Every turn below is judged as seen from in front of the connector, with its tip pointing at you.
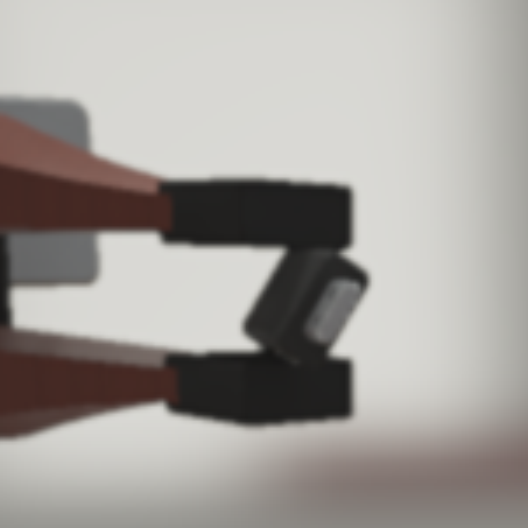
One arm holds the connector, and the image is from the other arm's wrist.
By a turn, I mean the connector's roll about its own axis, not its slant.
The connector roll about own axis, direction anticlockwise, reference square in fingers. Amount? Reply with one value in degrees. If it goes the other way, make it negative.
-31.8
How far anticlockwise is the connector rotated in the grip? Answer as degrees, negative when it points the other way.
-31.8
